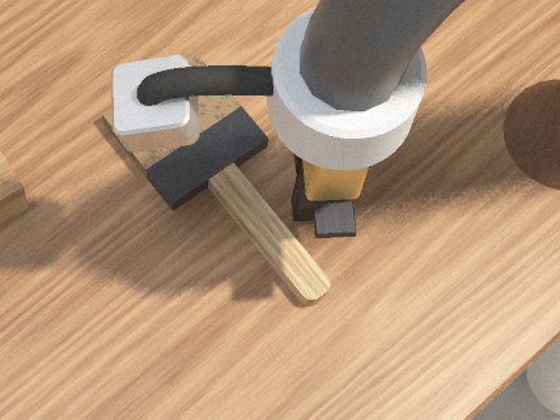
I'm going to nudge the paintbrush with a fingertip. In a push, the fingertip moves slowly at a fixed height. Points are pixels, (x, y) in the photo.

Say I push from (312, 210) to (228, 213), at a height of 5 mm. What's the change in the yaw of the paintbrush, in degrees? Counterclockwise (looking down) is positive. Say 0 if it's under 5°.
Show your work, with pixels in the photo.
In the photo, it goes mostly left.
The center of mass is at (210, 162).
The push's line passes below the center of mass.
Pushing left, below the center of mass, turns it clockwise.
Answer: -25
